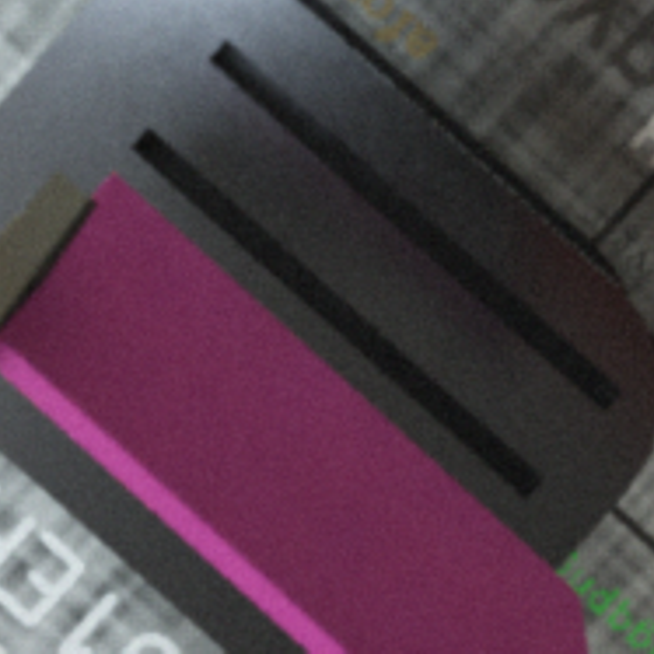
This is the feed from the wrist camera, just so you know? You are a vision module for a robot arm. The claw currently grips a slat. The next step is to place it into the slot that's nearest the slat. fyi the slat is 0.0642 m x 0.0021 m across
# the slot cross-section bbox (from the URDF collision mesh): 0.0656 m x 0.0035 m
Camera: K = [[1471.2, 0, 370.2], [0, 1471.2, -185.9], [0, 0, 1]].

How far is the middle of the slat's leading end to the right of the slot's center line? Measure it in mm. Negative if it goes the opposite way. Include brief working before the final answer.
Leading end at (339, 389), slot at (337, 313)
Gap along the axis ≈ 31.5 mm
Pushed straight in, it lands at (345, 289)
Its miss has a component of 6.0 px to the right
Scale that way ≈ 8.09 px/mm
Offset = 6.0 / 8.09 = 0.7 mm
=> 0.7
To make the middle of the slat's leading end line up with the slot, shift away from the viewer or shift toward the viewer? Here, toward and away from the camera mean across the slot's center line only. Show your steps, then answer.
Leading end at (339, 389), slot at (337, 313)
Gap along the axis ≈ 31.5 mm
Pushed straight in, it lands at (345, 289)
Its miss has a component of 23.8 px toward the viewer
Scale that way ≈ 8.09 px/mm
Offset = 23.8 / 8.09 = 2.9 mm
=> away
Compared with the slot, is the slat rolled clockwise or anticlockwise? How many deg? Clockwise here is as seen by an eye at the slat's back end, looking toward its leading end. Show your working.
Across its leading end, its midline runs from (111, 182) to (567, 595)
Matched to the slot, that would run from (109, 184) to (569, 592)
So it's rolled about 1° clockwise
=> 1 degree clockwise
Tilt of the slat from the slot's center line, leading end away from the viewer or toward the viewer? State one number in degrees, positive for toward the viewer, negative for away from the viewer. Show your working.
Leading end at (339, 389)
30 mm back along its center line: (316, 551)
If it were straight, that would be at (332, 532)
The difference has a component of 20.2 px away from the viewer
At about 12.22 px/mm, that's 20.2 / 12.22 = 1.7 mm
Its back end leans asin(1.7 / 30) = 3° that way, so its leading end points toward the viewer
=> 3
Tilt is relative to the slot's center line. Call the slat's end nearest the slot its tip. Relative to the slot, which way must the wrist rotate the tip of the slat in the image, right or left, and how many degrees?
Left, 2 degrees
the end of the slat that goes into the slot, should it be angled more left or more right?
left
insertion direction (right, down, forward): [0.00, 0.00, 1.00]
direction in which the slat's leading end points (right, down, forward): [0.04, -0.05, 1.00]
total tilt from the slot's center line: 4 degrees
